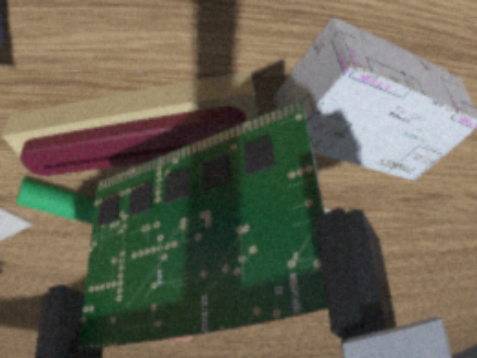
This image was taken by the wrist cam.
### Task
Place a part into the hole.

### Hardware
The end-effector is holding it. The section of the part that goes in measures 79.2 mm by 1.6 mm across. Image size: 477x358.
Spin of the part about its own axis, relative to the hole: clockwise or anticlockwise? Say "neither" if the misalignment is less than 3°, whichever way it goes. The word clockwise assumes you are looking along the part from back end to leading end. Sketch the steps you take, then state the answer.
Across its leading end, its midline runs from x=102, y=181 to x=296, y=103
Matched to the hole, that would run from x=82, y=162 to x=305, y=130
So it's rolled about 20° anticlockwise
Answer: anticlockwise

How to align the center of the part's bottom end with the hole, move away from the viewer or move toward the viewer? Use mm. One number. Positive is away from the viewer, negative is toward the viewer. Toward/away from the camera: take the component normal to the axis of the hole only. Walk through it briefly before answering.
Leading end at x=189, y=146, hole at x=132, y=154
Gap along the axis ≈ 17.8 mm
Pushed straight in, it lands at x=188, y=106
Its miss has a component of 50.6 px toward the viewer
Scale that way ≈ 1.7 px/mm
Offset = 50.6 / 1.7 = 29.8 mm
Answer: 29.8

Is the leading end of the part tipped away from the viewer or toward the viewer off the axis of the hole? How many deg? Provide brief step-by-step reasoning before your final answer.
If it were straight, the part would be seen about 52° from end-on
It's seen about 52° from end-on
Its back end leans 52 - 52 = 0°
Answer: 0°

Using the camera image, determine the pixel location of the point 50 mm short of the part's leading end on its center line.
x=189, y=294

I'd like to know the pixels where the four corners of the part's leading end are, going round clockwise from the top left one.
x=101, y=180, x=295, y=101, x=297, y=105, x=104, y=182

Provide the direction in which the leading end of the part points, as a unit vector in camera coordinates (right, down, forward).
[0.00, -0.80, 0.61]

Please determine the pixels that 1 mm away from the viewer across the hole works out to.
1.5

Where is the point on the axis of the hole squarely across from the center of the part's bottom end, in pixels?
x=129, y=192

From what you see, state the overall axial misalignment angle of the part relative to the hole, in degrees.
0°
